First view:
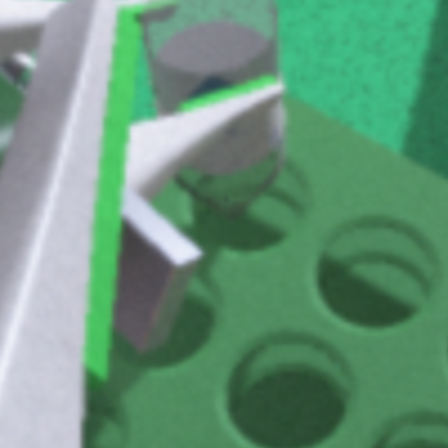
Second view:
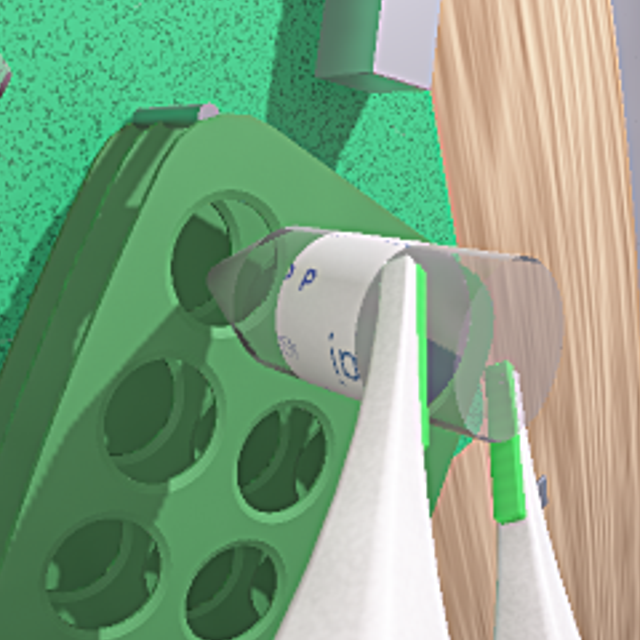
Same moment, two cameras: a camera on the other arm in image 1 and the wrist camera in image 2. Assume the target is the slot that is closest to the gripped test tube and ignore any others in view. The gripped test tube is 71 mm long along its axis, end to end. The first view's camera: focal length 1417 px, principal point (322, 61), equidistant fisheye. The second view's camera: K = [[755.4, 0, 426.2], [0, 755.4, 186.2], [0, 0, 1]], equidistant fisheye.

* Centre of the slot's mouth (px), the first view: (246, 200)
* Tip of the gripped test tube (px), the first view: (232, 206)
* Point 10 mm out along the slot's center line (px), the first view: (244, 177)
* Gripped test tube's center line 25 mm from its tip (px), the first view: (224, 147)
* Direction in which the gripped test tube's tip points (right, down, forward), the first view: [0.01, 0.59, 0.81]
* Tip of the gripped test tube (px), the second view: (220, 279)
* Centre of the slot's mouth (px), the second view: (229, 264)
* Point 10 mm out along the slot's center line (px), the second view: (258, 271)
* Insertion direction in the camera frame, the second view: [-0.75, -0.05, 0.65]
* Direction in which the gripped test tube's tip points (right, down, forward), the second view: [-0.75, -0.05, 0.65]
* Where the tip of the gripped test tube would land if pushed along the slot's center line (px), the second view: (217, 278)
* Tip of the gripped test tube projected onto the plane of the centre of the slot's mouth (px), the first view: (232, 209)

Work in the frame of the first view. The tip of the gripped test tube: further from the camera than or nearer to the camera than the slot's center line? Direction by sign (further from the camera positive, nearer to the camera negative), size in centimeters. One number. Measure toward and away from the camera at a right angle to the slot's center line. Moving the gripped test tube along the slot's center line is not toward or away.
-0.19

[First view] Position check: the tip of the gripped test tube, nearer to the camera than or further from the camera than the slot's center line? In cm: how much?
0.19 cm nearer

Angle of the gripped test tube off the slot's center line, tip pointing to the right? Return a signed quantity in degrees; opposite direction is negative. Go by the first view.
0

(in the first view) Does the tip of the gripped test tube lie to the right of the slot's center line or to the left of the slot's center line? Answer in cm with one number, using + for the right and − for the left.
-0.35

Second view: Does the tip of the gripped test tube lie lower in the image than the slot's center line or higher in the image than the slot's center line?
Lower

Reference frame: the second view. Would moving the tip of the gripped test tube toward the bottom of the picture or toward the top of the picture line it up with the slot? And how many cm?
0.34 cm up
